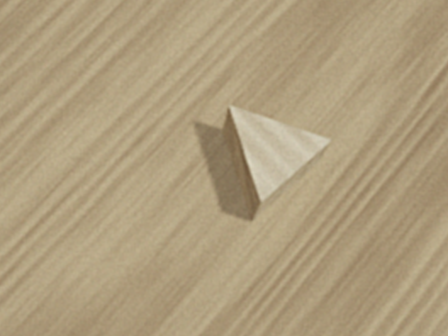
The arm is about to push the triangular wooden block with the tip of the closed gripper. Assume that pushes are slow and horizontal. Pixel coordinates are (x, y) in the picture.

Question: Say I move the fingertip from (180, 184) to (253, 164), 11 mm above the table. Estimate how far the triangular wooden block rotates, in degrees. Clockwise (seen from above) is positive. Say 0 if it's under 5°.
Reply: 0

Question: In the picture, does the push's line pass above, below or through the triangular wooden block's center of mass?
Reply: Through it

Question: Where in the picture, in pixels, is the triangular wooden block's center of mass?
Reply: (268, 159)

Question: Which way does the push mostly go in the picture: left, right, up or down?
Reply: right
